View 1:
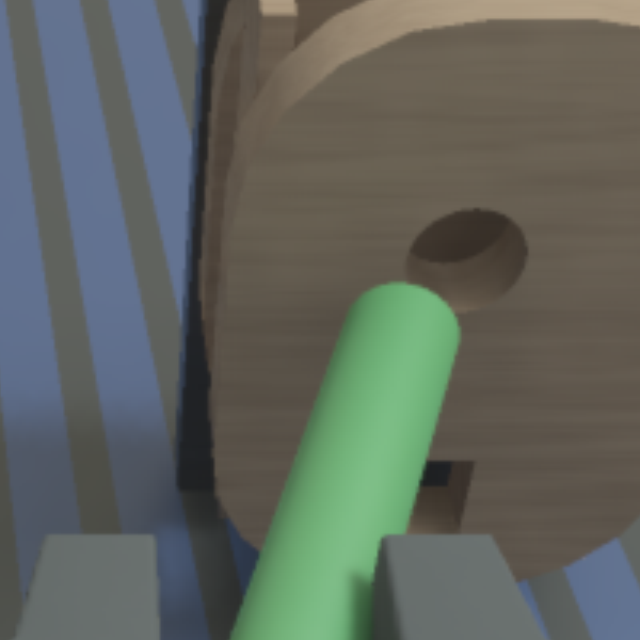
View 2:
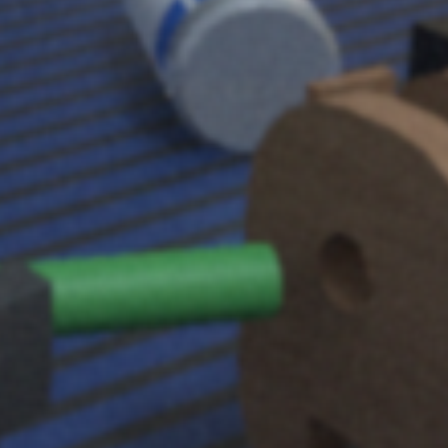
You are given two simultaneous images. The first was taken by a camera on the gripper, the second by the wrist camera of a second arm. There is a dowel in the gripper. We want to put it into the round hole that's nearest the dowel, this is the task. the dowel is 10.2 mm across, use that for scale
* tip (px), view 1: (401, 333)
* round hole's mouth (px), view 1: (465, 261)
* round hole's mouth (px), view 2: (345, 272)
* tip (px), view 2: (267, 281)
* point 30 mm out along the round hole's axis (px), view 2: (162, 322)
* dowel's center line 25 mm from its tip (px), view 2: (88, 296)
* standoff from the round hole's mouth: 7.9 mm
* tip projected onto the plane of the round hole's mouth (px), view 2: (312, 269)
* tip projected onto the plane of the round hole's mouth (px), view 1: (390, 281)
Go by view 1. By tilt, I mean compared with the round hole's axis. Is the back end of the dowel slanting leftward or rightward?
It slants leftward.
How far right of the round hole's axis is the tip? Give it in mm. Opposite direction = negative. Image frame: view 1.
-6.9
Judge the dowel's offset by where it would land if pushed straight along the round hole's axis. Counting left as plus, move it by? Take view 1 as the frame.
-6.9 mm
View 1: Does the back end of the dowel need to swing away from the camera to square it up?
Yes
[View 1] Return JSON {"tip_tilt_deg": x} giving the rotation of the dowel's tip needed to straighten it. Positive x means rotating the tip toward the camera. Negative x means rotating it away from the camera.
{"tip_tilt_deg": 7}
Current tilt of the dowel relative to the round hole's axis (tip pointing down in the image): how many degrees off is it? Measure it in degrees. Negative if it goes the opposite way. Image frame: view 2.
10
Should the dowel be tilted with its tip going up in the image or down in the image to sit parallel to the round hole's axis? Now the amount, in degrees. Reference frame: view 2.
up, 10 deg
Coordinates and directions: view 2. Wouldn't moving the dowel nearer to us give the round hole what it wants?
Yes
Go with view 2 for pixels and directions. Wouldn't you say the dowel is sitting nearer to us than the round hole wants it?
No
